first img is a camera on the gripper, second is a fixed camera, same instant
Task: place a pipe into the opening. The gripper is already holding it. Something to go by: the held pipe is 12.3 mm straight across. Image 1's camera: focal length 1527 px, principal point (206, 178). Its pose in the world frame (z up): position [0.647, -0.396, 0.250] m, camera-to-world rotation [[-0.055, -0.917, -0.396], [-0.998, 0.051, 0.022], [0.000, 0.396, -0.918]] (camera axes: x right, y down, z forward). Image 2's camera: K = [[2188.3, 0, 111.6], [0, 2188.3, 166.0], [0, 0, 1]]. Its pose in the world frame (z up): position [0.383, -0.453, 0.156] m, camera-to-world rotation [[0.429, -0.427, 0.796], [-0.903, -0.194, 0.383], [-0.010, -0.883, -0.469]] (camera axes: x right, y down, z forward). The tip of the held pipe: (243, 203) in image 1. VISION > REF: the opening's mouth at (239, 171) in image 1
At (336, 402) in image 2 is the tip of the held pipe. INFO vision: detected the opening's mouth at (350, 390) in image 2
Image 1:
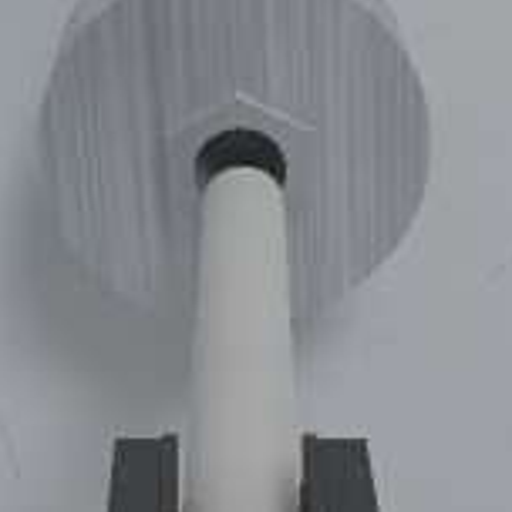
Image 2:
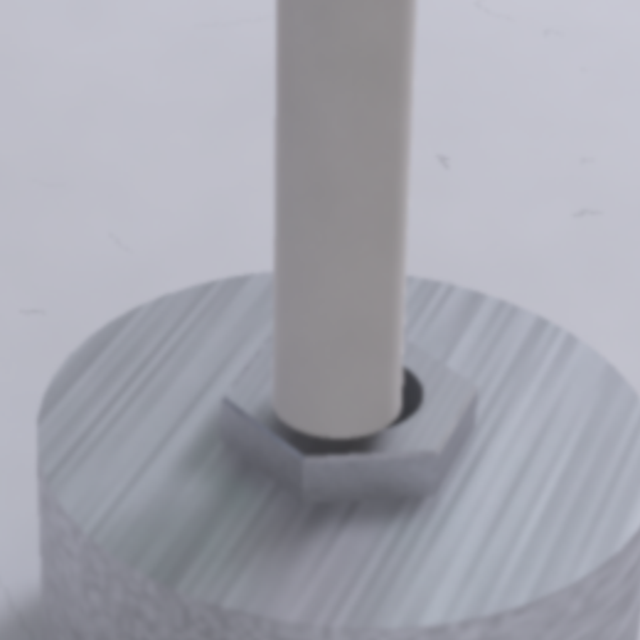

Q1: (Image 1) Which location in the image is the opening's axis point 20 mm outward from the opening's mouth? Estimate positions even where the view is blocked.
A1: (242, 226)
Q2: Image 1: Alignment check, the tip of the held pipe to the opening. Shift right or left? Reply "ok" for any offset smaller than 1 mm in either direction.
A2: ok
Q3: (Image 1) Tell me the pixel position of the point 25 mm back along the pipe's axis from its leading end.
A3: (242, 275)
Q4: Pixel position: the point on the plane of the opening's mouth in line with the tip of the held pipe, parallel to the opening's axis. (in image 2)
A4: (335, 416)
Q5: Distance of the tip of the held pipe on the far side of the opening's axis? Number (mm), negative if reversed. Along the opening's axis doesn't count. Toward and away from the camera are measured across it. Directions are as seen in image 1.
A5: +4.8
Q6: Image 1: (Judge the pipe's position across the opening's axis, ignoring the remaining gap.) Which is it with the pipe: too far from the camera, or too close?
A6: Too far from the camera, 4.8 mm.
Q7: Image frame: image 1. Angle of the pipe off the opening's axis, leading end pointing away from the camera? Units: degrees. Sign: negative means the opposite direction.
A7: +1
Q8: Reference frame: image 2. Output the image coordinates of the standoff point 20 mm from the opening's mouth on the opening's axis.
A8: (359, 212)
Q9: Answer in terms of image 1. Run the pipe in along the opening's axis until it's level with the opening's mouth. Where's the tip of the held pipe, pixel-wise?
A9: (243, 199)
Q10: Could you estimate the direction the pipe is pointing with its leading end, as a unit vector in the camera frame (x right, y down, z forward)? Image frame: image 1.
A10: [0.02, -0.38, 0.92]
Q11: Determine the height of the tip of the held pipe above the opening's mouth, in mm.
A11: 1.6
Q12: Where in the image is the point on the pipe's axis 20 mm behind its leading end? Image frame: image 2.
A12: (341, 218)
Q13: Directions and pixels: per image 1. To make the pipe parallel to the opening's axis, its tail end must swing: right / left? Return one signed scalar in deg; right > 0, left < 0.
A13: +1
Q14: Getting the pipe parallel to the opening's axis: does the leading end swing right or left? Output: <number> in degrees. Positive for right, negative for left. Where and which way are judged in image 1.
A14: -1
